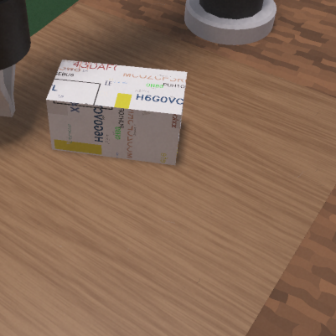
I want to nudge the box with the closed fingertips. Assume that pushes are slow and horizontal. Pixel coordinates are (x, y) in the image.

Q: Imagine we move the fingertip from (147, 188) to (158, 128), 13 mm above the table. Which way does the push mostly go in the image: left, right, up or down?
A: up

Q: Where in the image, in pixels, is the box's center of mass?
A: (117, 111)

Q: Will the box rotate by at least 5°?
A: Yes
